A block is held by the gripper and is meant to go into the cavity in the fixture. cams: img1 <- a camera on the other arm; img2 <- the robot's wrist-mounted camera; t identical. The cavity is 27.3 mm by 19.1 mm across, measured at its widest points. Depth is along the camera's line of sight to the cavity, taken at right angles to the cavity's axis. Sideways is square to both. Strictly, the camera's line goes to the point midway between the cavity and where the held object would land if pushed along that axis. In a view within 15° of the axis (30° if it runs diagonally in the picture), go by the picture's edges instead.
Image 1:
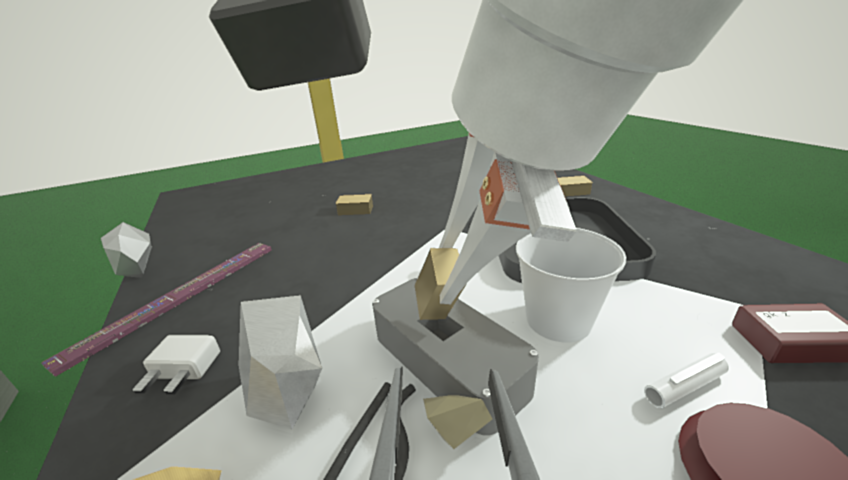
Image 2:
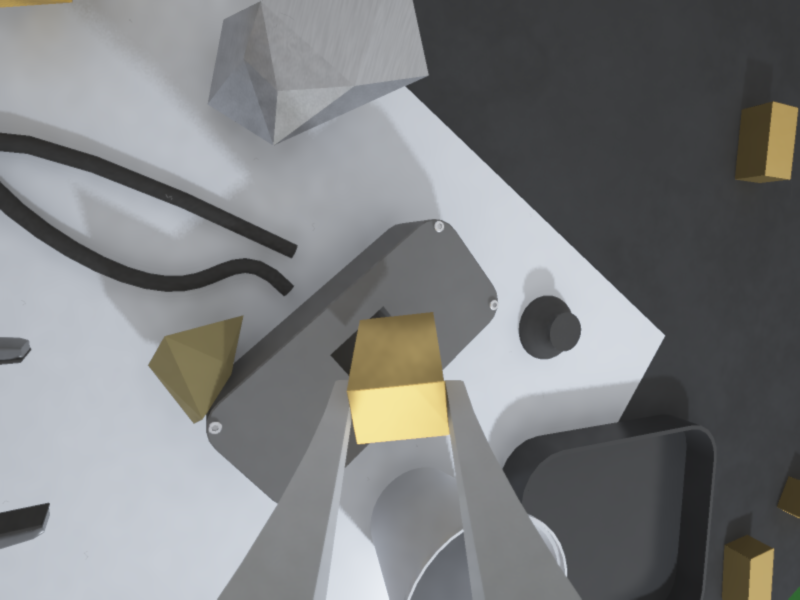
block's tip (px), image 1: (429, 301)
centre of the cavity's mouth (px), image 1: (440, 324)
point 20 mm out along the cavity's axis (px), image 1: (439, 300)
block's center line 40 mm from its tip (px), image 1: (446, 268)
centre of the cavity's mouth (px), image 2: (372, 348)
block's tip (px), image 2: (399, 337)
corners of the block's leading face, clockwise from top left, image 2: (359, 319), (433, 311), (437, 355), (367, 363)
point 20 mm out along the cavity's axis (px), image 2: (391, 359)
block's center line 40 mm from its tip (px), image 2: (399, 405)
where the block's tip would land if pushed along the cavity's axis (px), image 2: (384, 330)
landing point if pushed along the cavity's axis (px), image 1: (430, 319)

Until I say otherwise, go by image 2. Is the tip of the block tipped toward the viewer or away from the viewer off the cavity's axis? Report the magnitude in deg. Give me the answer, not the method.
away, 11.0 deg

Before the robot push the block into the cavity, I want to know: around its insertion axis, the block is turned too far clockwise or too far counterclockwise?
Too far clockwise

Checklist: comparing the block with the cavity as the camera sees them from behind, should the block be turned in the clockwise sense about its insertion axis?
No

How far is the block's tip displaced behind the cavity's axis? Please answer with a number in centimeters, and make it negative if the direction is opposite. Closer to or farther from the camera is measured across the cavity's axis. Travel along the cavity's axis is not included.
0.09

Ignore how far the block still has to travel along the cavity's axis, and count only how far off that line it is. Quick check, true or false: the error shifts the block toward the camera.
False

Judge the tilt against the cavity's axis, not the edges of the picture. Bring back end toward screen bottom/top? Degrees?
Toward screen top, 25.7°

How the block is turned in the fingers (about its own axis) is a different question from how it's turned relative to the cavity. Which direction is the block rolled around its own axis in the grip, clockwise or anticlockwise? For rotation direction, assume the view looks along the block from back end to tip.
anticlockwise
